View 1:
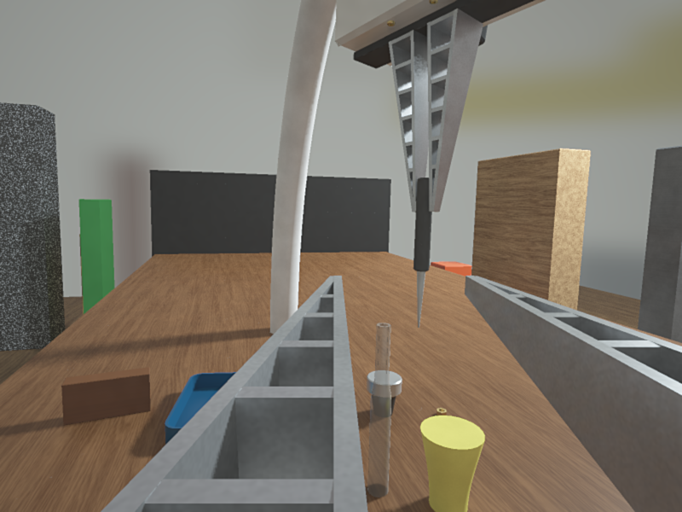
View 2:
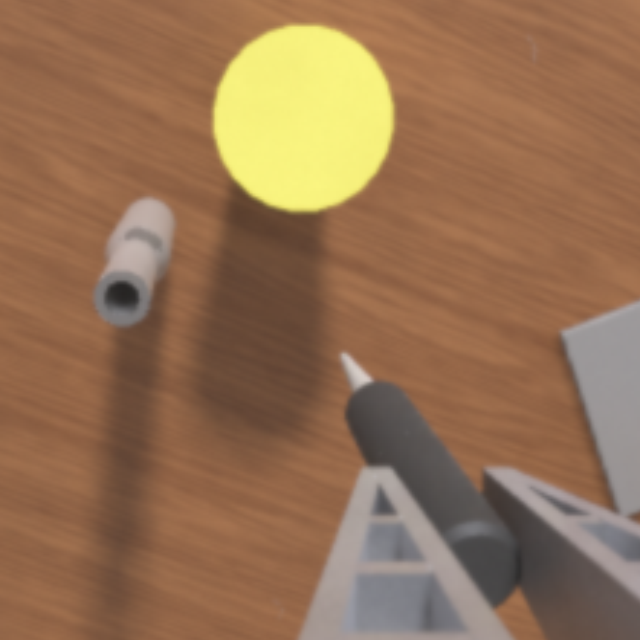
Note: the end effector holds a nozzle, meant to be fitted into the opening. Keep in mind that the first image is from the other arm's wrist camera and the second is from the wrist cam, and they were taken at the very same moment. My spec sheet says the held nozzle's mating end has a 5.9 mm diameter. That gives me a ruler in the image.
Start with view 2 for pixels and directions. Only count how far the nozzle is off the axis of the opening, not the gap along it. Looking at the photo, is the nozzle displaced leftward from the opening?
No

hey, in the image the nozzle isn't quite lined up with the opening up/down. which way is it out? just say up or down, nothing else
down

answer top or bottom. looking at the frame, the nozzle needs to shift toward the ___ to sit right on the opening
top

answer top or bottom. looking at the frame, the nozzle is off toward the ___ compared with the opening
bottom
